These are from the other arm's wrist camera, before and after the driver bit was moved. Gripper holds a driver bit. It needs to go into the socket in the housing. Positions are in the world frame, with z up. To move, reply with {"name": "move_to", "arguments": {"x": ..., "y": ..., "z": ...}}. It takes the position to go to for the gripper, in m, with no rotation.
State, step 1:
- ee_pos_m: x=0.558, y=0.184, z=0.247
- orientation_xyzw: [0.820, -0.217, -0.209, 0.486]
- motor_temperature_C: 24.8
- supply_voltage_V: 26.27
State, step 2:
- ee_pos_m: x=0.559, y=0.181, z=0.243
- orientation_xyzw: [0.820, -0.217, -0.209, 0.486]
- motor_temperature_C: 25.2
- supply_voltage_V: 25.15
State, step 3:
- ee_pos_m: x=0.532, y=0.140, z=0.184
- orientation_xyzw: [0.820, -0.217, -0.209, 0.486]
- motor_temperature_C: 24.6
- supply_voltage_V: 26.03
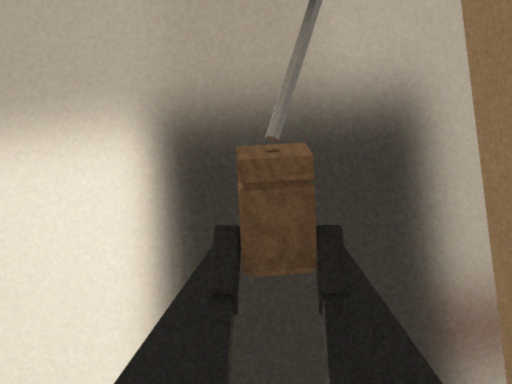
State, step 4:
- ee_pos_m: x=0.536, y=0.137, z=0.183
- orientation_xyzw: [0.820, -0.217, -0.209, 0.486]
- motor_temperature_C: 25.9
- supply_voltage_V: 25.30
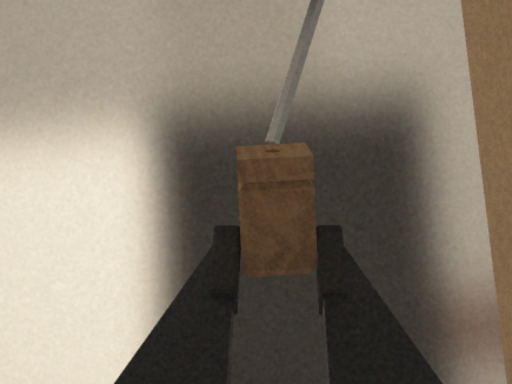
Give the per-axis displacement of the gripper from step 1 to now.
x=-0.022, y=-0.047, z=-0.064
